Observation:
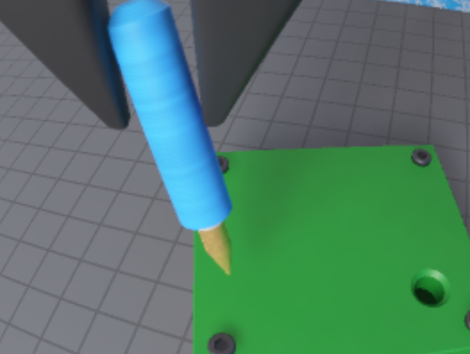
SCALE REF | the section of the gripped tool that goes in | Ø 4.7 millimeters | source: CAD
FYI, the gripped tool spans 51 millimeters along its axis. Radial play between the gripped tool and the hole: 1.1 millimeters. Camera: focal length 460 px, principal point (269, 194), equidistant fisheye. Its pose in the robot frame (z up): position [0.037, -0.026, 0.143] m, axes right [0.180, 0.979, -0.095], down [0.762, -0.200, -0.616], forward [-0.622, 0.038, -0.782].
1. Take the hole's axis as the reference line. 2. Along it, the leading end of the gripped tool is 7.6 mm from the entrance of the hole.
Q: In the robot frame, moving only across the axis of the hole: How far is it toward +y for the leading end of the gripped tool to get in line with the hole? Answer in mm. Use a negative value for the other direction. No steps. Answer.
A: 40.7
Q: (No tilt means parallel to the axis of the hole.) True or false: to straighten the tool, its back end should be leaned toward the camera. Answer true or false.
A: true
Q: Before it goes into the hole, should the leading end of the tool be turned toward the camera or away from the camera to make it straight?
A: away
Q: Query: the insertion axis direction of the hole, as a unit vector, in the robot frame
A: [-0.01, -0.11, -0.99]
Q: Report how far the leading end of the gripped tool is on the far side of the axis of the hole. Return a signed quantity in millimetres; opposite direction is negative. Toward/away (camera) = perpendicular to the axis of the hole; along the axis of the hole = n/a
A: -14.2
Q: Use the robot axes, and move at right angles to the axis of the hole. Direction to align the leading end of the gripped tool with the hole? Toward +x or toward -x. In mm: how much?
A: +x, 7.1 mm
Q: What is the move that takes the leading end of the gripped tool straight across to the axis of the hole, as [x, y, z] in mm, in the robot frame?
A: [7.1, 40.7, -4.8]
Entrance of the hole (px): (431, 287)
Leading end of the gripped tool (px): (229, 273)
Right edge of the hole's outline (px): (446, 292)
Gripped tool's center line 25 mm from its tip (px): (187, 160)
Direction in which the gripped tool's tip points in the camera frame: [0.21, 0.80, 0.57]
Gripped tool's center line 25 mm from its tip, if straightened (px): (219, 187)
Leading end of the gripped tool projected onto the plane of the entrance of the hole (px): (231, 291)
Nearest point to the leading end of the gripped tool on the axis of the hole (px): (442, 270)
